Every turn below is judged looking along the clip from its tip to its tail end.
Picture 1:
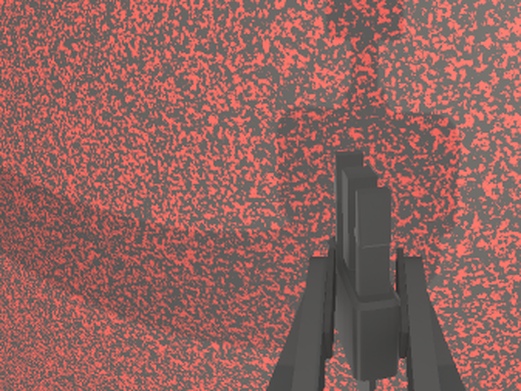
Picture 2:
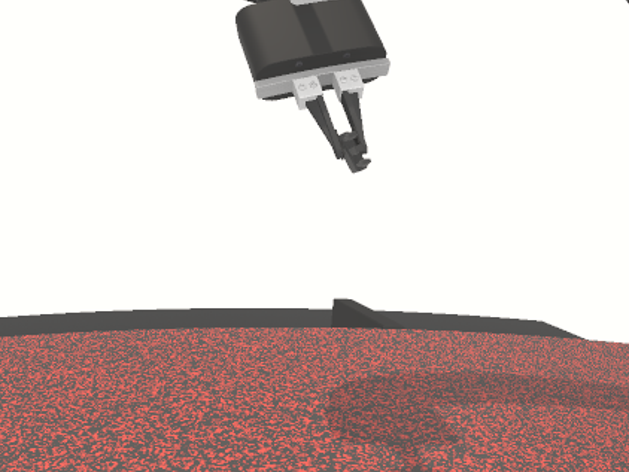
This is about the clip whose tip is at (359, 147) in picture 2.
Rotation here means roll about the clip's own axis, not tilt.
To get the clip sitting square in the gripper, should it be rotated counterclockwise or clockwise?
clockwise
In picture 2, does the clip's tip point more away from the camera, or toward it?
toward
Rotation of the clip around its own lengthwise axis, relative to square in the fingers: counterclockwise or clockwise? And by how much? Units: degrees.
counterclockwise, 13°
